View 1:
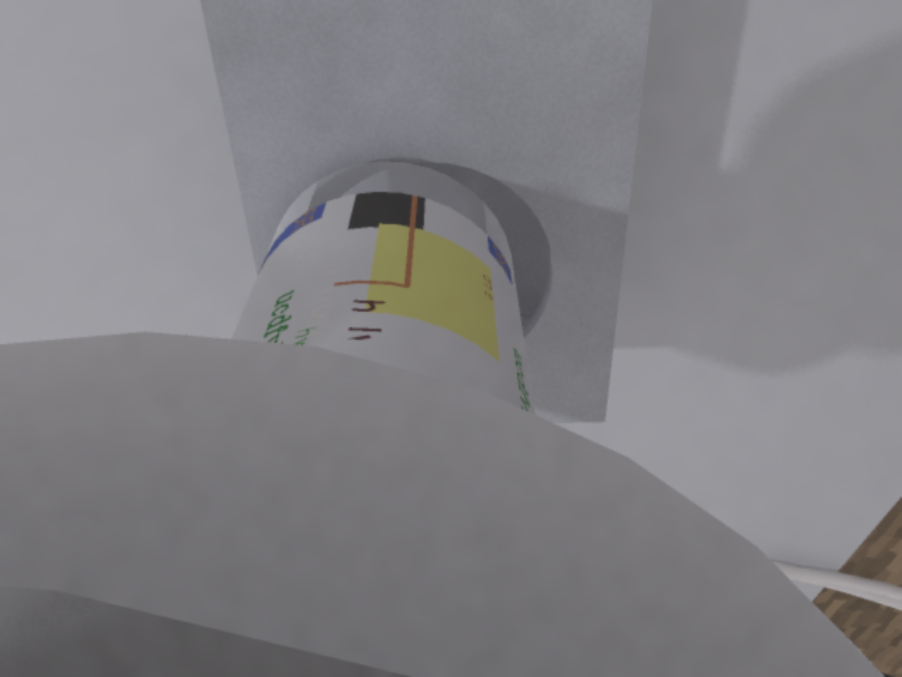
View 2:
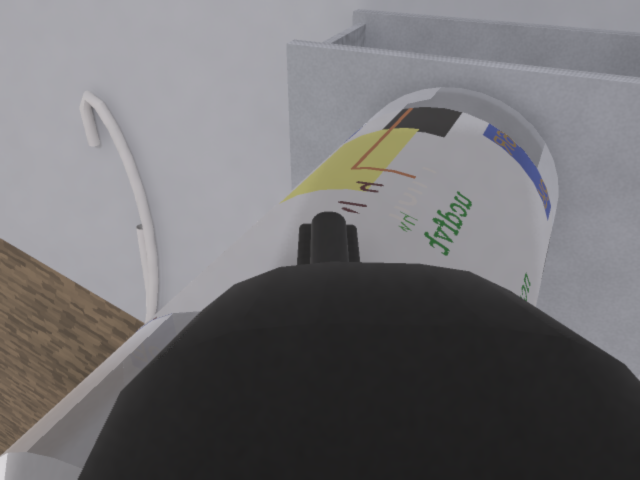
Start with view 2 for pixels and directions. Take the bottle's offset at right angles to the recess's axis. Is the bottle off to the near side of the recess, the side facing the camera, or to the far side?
near
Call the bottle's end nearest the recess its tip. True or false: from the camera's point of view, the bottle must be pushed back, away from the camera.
True
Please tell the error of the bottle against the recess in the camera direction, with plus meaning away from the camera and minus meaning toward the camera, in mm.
-9 mm
